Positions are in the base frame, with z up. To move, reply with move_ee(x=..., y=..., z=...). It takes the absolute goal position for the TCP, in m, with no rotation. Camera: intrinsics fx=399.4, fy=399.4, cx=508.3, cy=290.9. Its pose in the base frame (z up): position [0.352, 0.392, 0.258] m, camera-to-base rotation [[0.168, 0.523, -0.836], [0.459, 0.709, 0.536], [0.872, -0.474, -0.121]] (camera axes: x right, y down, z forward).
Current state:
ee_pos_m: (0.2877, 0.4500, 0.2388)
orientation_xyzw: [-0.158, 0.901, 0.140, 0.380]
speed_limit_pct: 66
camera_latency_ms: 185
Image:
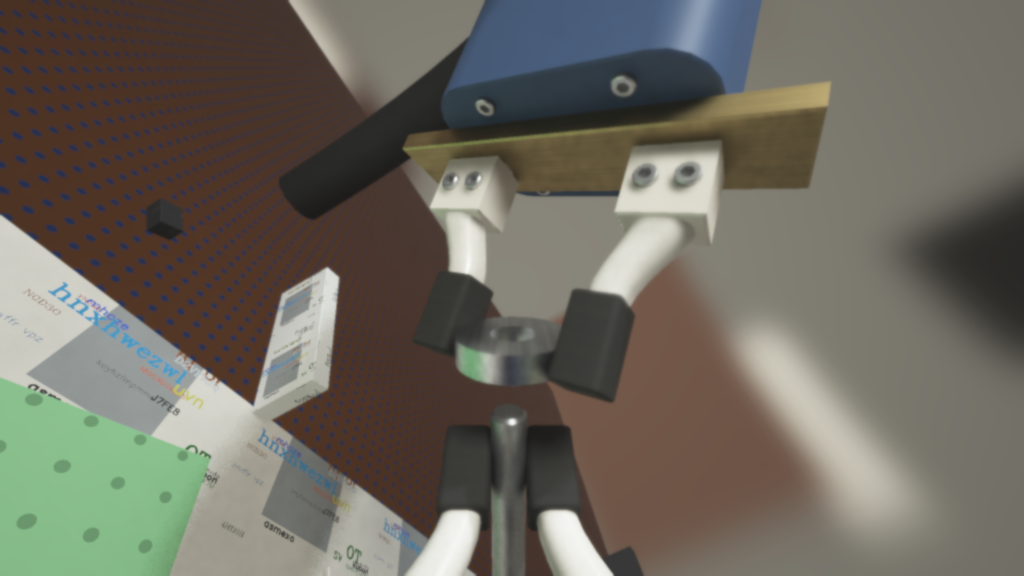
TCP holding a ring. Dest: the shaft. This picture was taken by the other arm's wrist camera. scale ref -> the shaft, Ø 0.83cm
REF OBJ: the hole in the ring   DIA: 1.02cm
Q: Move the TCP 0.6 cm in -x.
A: move_ee(x=0.2817, y=0.4500, z=0.2388)
